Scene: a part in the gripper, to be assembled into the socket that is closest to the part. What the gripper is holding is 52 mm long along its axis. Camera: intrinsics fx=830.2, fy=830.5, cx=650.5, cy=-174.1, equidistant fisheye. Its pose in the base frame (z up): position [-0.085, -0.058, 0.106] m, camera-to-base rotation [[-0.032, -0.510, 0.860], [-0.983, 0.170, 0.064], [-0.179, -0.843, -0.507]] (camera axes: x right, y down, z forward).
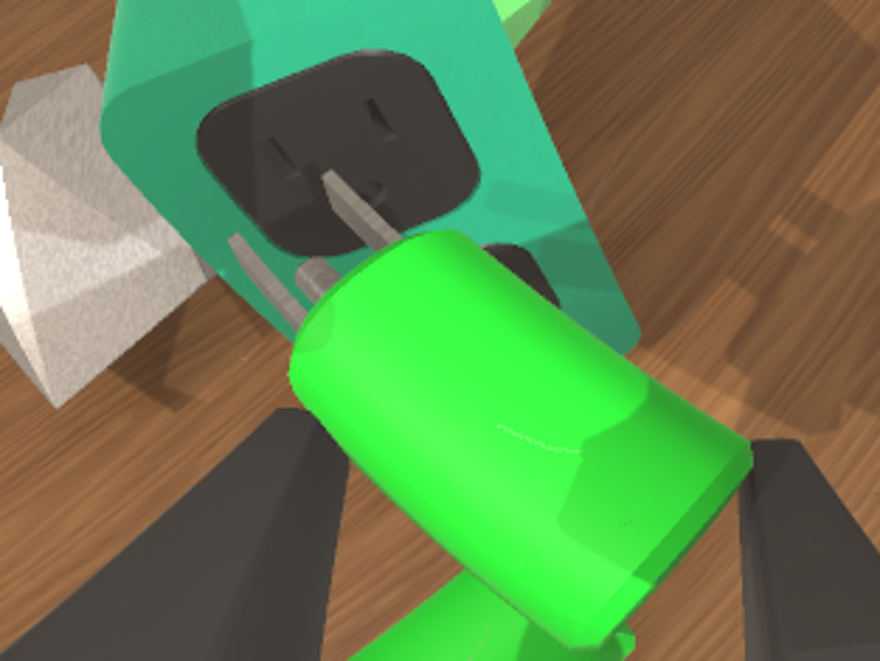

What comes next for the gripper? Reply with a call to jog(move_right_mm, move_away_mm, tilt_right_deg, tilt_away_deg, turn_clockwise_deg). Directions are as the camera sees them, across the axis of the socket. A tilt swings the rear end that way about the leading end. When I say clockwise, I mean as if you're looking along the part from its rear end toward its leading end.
jog(7.3, -2.0, -28, -2, -12)
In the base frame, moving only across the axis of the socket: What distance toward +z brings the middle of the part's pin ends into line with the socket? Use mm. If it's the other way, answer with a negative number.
-1
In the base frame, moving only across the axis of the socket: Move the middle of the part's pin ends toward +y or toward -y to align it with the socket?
-y
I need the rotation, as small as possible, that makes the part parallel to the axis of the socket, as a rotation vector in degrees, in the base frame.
[-4, 10, -26]
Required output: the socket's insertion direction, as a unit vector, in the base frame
[0.92, 0.40, 0.00]
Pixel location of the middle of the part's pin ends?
[296, 243]
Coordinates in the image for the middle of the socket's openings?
[344, 167]
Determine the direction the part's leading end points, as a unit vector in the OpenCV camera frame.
[-0.79, -0.36, 0.50]
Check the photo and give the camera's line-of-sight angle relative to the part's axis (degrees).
57°
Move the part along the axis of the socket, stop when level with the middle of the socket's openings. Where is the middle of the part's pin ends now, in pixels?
[287, 185]
